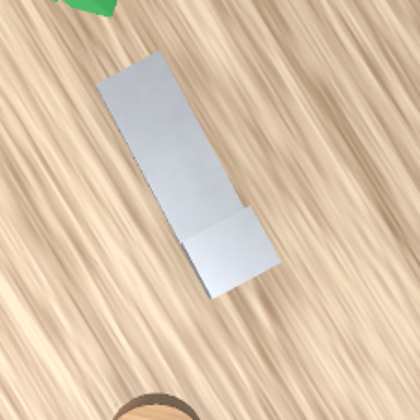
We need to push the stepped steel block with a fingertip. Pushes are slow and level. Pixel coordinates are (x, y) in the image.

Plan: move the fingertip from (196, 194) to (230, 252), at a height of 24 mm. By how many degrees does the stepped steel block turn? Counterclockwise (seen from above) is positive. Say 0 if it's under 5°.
0
